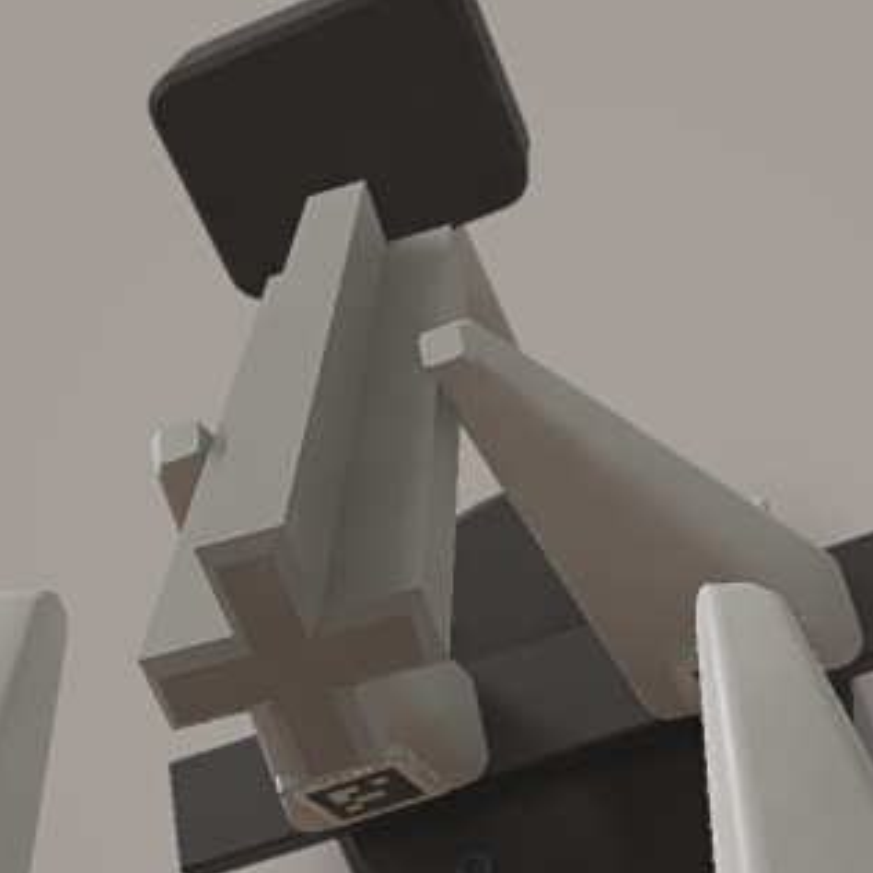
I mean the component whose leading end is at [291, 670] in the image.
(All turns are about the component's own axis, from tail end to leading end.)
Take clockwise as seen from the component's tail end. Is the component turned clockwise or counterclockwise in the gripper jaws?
Counterclockwise

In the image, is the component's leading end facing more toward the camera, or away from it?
Toward
